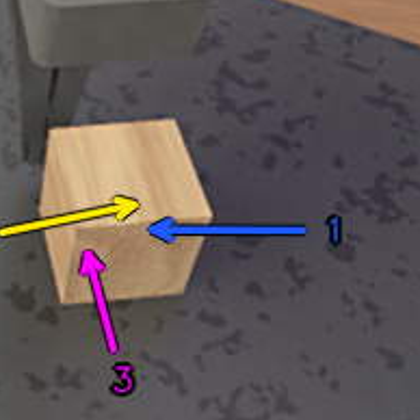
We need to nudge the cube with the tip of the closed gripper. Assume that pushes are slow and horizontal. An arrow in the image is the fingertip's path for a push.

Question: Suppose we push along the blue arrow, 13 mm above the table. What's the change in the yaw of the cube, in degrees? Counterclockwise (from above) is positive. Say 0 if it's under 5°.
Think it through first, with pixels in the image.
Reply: The push goes from (303, 230) to (152, 229).
In the image, it goes mostly left.
The center of mass is at (117, 212). Projected to the push's height, it's at (113, 229).
The push's line passes through the center of mass.
Pushing left, through the center of mass, slides it with almost no turn.
Answer: 0
